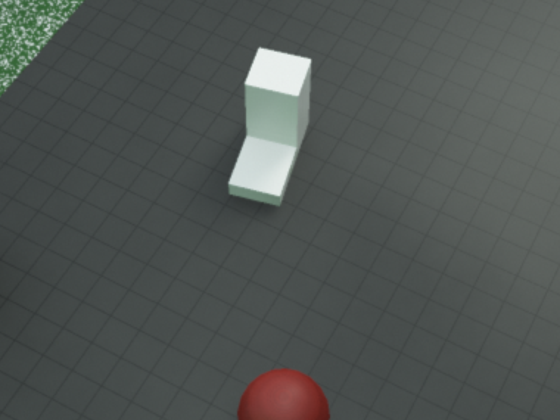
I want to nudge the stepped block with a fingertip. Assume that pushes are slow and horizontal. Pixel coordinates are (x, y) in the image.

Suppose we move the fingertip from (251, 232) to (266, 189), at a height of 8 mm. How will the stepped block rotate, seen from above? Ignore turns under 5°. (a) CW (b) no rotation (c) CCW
b
